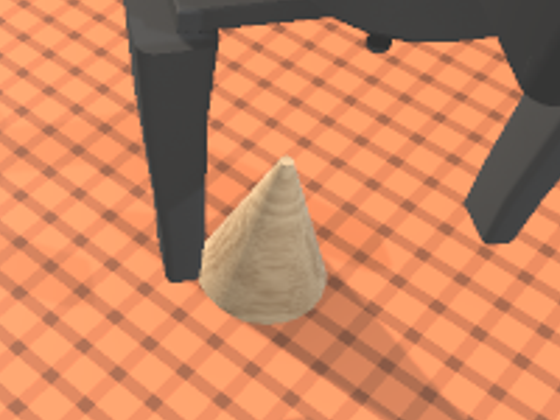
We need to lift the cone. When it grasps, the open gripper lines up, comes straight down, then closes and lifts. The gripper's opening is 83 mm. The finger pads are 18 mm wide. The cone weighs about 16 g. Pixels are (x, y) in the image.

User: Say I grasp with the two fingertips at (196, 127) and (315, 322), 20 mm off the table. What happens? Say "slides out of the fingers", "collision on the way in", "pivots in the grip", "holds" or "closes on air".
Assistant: holds
